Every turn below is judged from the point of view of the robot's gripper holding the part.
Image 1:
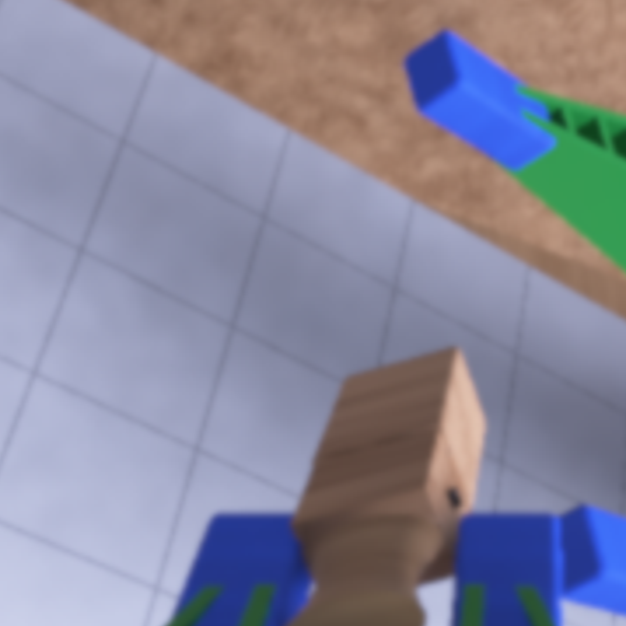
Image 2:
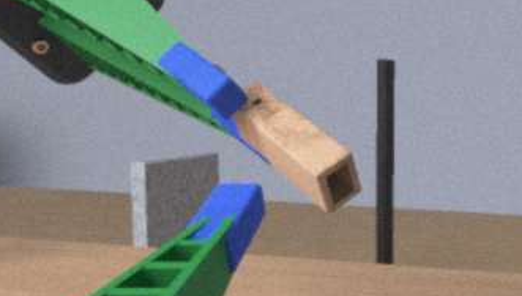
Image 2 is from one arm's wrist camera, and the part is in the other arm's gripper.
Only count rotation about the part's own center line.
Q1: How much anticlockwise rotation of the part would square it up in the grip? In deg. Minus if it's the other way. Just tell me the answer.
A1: -17
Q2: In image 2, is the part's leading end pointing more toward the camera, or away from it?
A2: toward
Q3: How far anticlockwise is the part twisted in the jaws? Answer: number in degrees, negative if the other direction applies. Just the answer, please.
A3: 17
